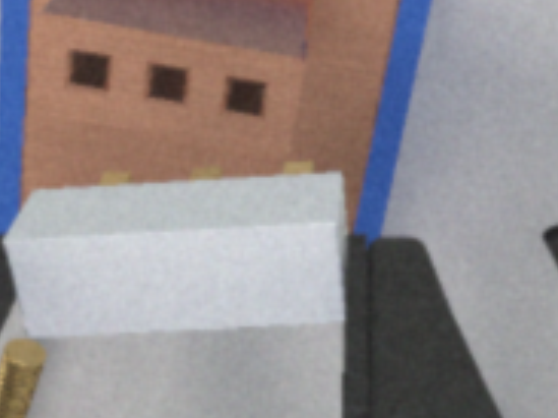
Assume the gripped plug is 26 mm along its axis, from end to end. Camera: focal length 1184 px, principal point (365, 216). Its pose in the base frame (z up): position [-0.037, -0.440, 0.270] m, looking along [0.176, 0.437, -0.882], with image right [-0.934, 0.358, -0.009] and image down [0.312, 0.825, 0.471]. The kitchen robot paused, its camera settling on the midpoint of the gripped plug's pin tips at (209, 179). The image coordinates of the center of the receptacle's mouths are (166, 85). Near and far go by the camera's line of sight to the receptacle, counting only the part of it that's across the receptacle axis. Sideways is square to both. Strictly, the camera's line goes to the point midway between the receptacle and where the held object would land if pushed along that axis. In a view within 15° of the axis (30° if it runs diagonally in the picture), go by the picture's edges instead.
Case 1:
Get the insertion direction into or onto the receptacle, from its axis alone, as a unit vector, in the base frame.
[0.00, 0.00, -1.00]
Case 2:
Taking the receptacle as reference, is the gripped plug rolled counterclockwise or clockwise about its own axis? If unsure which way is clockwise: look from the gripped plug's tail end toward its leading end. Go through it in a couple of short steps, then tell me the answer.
Across its leading end, its midline runs from (106, 185) to (314, 173)
Matched to the receptacle, that would run from (104, 161) to (313, 197)
So it's rolled about 15° counterclockwise
So: Counterclockwise
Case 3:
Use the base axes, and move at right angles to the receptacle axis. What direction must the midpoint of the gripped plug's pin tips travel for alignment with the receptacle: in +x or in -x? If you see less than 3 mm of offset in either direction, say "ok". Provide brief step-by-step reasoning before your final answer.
Move right ≈ -9.9 mm, along [-0.74, 0.67, 0.00]
Move away from the camera ≈ 2.3 mm, along [0.67, 0.74, 0.00]
x: -9.9 × -0.74 + 2.3 × 0.67 = 8.9 mm
So: +x
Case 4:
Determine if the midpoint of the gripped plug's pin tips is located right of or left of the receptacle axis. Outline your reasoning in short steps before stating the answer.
Leading end at (209, 179), receptacle at (166, 85)
Gap along the axis ≈ 28.9 mm
Pushed straight in, it lands at (233, 95)
Its miss has a component of 66.0 px right
Scale that way ≈ 6.64 px/mm
Offset = 66.0 / 6.64 = 9.9 mm
So: Right
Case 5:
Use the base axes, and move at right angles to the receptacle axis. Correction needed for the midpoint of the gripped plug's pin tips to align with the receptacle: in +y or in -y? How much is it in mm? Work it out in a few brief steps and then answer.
Move right ≈ -9.9 mm, along [-0.74, 0.67, 0.00]
Move away from the camera ≈ 2.3 mm, along [0.67, 0.74, 0.00]
y: -9.9 × 0.67 + 2.3 × 0.74 = -4.9 mm
So: -y, 4.9 mm
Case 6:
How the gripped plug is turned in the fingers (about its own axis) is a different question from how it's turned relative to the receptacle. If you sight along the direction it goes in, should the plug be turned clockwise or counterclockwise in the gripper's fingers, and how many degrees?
Clockwise, 4 degrees
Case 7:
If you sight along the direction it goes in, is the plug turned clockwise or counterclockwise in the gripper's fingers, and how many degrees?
Counterclockwise, 4 degrees
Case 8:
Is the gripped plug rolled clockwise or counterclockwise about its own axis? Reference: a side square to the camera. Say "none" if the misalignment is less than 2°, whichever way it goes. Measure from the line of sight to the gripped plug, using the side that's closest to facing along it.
Counterclockwise
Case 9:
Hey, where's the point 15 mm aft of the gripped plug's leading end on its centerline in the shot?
(192, 234)
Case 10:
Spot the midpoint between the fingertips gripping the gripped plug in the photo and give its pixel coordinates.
(184, 257)
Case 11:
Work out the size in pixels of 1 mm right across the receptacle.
6.7
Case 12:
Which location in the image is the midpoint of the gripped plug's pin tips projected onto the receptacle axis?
(132, 168)
